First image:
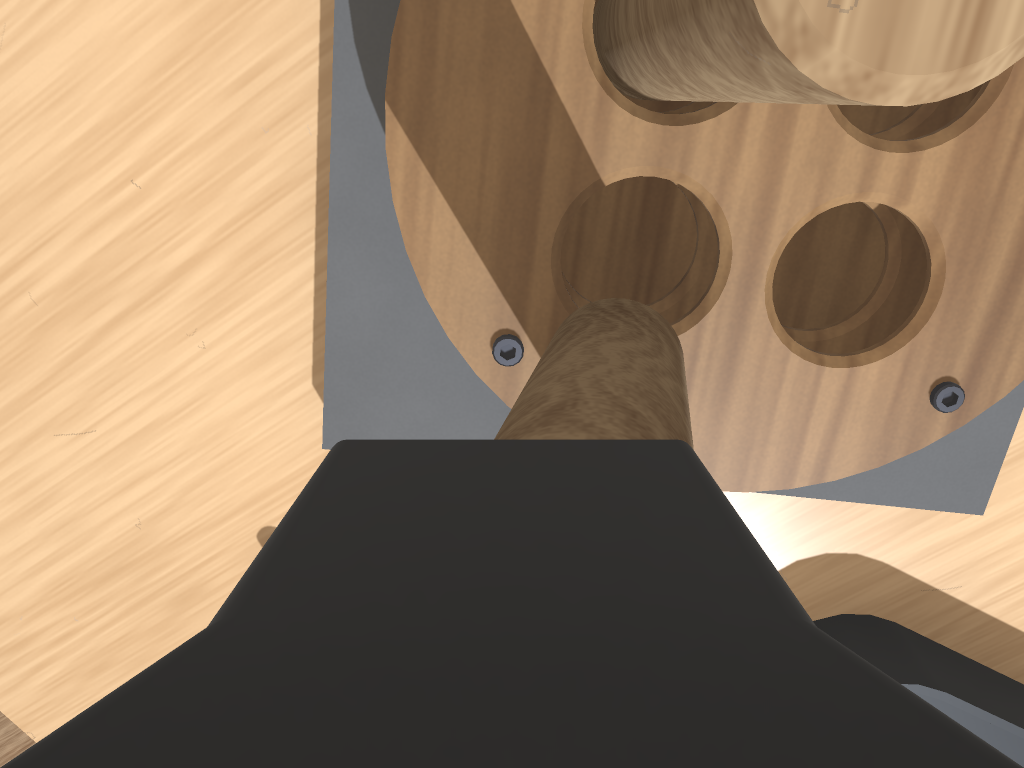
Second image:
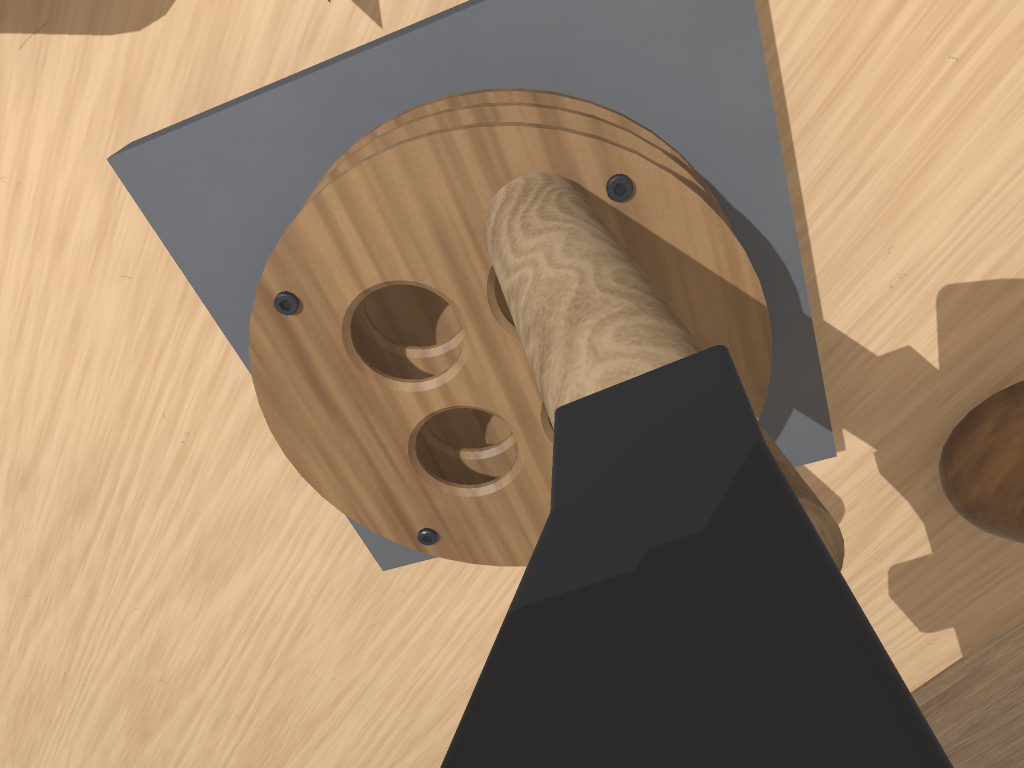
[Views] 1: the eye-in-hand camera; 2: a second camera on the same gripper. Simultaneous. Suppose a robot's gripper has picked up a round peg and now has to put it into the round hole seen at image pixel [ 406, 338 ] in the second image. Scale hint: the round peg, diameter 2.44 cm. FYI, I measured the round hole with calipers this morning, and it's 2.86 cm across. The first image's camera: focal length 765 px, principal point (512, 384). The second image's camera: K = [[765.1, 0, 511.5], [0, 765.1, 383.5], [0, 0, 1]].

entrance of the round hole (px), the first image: (854, 283)
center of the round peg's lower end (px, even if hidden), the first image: (615, 362)
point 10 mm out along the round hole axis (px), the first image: (879, 297)
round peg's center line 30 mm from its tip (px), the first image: (604, 415)
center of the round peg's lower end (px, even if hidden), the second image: (536, 224)
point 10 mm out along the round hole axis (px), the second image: (400, 360)
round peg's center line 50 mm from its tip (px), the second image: (593, 328)
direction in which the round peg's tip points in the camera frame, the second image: [-0.17, -0.53, 0.83]
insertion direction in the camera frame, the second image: [0.02, -0.56, 0.83]
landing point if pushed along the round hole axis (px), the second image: (535, 218)
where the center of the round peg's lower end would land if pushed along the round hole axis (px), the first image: (613, 356)

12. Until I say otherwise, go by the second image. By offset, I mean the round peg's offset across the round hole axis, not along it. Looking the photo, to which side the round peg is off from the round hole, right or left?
Right

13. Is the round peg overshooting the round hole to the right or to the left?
right

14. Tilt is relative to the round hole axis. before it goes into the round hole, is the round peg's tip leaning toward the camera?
no

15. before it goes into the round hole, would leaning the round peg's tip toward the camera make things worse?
no

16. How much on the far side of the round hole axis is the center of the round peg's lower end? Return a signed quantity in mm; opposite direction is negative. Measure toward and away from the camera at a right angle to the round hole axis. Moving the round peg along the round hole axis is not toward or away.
-36.8

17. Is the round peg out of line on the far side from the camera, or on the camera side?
On the camera side, 36.8 mm.

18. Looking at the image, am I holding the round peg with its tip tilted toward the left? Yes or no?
Yes

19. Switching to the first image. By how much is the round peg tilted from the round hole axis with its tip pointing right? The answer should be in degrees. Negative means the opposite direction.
+11

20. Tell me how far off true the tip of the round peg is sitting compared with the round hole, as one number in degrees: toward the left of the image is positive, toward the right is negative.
-11°
